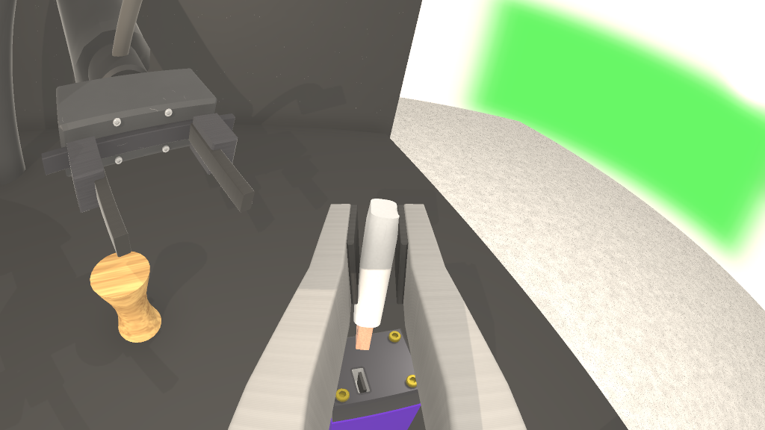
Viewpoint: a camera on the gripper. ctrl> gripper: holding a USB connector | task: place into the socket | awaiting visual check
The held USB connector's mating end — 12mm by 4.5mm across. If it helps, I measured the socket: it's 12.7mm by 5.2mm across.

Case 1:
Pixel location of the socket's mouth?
(360, 380)
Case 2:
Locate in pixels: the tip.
(362, 338)
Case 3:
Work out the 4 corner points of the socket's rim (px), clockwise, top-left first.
(351, 369), (362, 367), (370, 391), (358, 393)
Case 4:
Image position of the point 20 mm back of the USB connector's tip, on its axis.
(370, 292)
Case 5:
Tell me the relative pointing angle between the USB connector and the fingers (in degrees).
103
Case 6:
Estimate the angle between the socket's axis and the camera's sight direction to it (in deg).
28
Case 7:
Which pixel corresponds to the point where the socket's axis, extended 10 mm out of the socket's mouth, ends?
(362, 369)
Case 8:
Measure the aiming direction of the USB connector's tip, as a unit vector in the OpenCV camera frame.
[-0.15, 0.92, 0.36]
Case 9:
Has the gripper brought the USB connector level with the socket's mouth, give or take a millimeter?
No
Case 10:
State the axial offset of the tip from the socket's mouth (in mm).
37.8
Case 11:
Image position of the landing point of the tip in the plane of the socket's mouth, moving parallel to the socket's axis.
(356, 386)
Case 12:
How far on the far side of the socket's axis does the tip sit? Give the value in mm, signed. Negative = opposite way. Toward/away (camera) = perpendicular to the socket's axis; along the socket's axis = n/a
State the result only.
-3.3
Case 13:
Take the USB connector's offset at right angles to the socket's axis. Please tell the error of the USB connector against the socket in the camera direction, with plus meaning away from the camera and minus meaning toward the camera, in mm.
-3.3 mm
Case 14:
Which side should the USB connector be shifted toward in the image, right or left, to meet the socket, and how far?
Right, 1.6 mm
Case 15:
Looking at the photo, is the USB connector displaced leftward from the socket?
Yes
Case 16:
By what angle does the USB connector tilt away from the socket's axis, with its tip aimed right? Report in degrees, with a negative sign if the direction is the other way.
-1
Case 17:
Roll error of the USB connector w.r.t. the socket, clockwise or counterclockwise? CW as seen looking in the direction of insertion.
Clockwise
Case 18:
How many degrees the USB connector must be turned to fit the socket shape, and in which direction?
16° counterclockwise
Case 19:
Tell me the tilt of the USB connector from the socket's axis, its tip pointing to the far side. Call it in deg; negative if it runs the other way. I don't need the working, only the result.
-11
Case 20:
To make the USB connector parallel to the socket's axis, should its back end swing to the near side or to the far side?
Near side
